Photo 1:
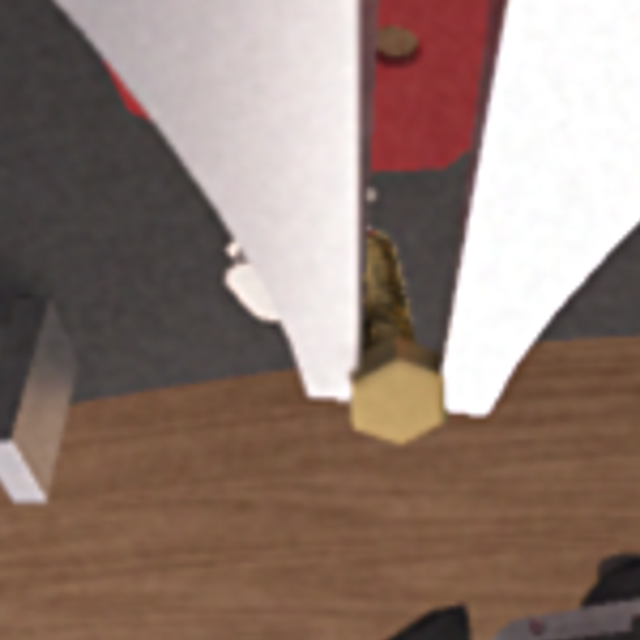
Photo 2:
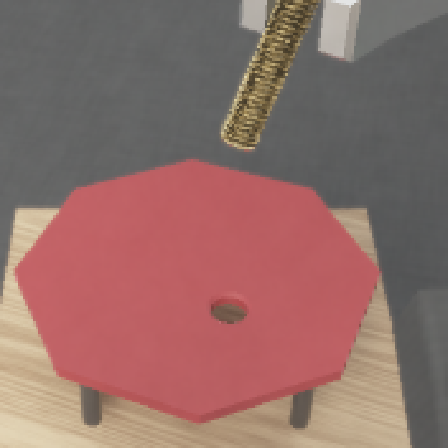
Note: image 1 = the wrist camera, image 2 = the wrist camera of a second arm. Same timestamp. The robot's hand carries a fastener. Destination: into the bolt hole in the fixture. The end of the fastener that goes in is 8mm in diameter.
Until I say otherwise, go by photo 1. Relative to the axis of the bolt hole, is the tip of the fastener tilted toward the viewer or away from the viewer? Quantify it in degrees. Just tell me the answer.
away, 20.2°
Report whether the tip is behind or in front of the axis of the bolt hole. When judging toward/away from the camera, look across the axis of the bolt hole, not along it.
behind
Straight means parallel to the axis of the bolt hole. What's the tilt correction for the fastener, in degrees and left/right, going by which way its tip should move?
8.7° right
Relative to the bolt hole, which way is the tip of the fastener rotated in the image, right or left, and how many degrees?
Left, 8.7 degrees
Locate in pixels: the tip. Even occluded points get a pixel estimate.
[369, 250]
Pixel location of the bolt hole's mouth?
[393, 47]
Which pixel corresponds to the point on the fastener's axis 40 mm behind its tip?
[399, 400]
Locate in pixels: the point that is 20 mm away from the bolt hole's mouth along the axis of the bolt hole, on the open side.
[384, 115]
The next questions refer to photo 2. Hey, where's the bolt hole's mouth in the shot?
[229, 307]
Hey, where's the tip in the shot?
[237, 140]
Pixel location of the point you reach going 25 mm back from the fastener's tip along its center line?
[285, 28]
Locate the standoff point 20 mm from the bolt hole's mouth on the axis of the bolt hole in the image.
[233, 246]
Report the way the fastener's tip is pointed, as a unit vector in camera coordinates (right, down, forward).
[-0.30, 0.79, 0.53]
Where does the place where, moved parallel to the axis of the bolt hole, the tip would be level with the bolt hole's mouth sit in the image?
[225, 312]
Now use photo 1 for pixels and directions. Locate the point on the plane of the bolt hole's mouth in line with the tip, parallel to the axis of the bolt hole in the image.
[393, 55]
